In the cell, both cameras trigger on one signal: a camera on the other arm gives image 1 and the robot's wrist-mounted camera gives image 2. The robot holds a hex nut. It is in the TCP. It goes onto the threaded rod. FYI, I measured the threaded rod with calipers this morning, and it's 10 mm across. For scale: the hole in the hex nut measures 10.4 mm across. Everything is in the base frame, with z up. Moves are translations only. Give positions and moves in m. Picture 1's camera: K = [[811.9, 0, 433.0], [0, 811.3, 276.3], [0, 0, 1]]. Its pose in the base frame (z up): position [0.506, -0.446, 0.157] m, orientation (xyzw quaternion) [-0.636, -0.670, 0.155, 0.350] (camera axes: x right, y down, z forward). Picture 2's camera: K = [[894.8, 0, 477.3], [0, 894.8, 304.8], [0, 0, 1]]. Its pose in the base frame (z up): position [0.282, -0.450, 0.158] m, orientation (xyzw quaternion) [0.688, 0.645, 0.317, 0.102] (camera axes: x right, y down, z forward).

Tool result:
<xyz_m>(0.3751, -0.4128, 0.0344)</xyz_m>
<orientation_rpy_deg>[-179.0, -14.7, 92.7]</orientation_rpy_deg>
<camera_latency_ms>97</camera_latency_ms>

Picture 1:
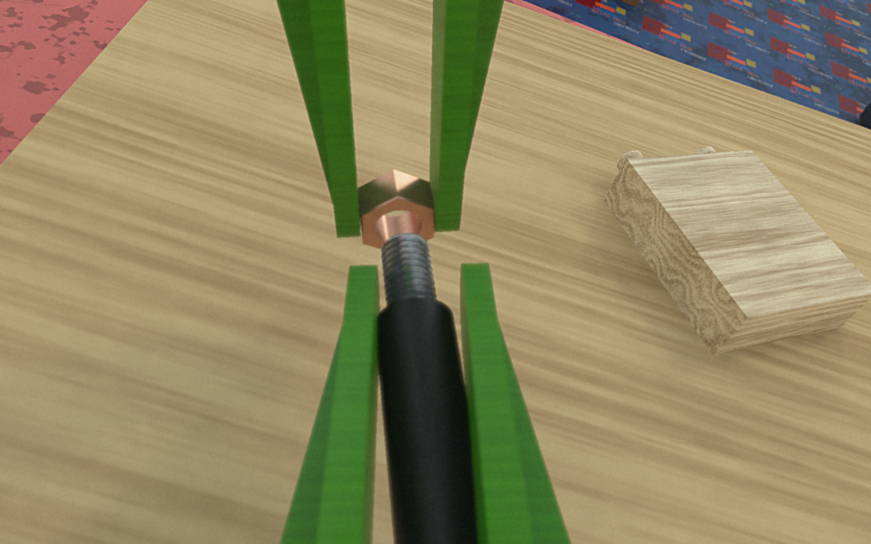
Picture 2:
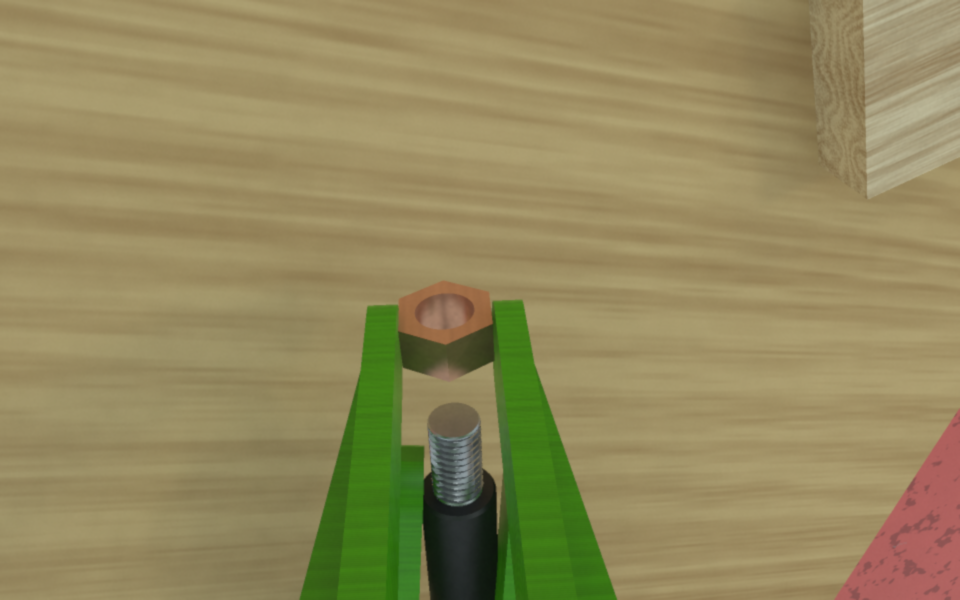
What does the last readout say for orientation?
[-179.0, -14.7, 92.7]
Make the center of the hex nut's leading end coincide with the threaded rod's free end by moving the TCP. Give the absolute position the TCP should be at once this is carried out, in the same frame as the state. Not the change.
(0.3869, -0.4132, 0.0400)
